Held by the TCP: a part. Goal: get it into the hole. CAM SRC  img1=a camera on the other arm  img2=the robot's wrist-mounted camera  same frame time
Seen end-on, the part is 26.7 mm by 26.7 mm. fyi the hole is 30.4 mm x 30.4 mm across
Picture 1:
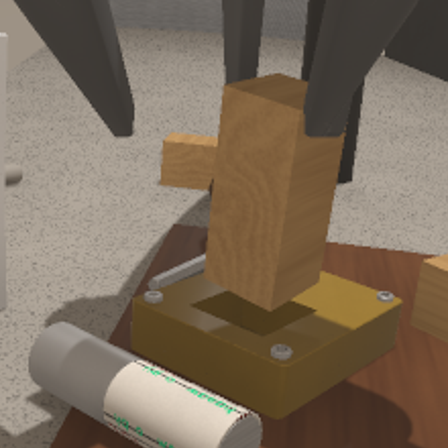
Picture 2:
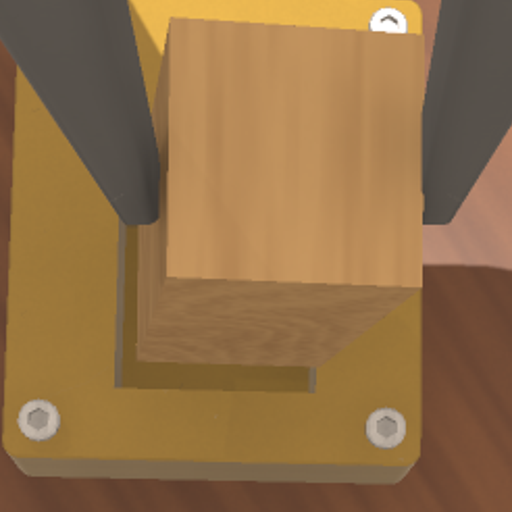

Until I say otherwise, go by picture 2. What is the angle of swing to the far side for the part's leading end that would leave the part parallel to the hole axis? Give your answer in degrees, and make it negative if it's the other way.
-6

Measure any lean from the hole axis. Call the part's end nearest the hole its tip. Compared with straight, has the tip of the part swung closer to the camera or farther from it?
farther

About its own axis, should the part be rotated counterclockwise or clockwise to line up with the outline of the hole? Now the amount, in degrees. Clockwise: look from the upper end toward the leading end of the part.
Clockwise, 1 degree

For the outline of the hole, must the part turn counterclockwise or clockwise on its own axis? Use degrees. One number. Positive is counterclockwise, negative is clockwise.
-1

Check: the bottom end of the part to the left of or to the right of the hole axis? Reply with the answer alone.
Right

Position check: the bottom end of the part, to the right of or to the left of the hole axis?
Right

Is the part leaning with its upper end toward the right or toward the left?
Its upper end is leaning toward the right.

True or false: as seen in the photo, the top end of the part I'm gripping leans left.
False
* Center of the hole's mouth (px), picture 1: (254, 308)
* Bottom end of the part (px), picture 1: (261, 280)
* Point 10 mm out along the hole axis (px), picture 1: (257, 279)
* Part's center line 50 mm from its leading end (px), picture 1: (282, 133)
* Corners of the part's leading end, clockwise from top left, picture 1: (203, 277), (254, 252), (318, 282), (270, 311)
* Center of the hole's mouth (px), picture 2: (217, 292)
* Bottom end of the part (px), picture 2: (230, 272)
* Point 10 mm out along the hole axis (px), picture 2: (217, 273)
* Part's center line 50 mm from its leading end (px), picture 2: (279, 186)
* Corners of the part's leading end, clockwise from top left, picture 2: (139, 176), (321, 186), (319, 367), (136, 361)
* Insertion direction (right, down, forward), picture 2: [-0.05, 0.12, 0.99]
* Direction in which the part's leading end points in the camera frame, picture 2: [-0.15, 0.02, 0.99]
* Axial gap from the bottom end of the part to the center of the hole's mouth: 10.5 mm
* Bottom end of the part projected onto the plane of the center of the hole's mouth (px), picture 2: (229, 292)
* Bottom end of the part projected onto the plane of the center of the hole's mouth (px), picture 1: (258, 309)
